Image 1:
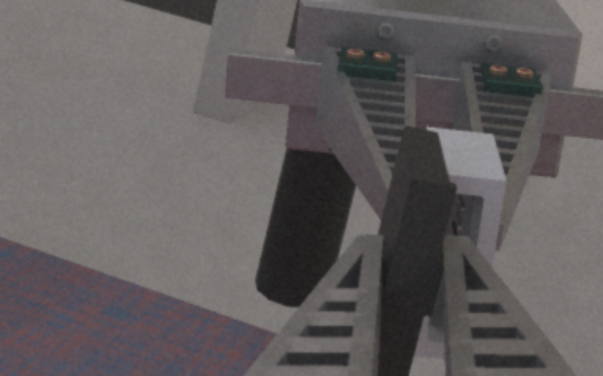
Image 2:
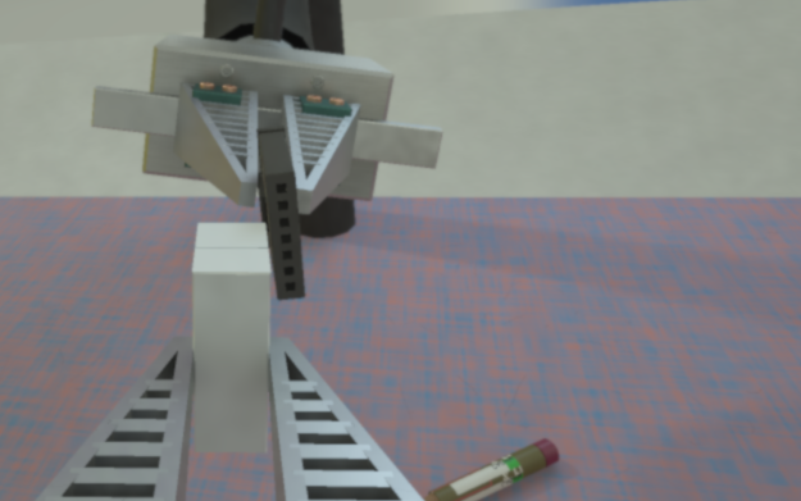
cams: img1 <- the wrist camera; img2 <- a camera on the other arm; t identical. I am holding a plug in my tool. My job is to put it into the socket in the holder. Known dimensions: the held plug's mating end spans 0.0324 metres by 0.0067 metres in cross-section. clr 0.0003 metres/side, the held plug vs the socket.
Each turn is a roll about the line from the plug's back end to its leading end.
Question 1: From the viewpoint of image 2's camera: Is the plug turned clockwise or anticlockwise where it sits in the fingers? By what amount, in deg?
Anticlockwise, 12.9°
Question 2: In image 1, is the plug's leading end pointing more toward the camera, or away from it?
Away
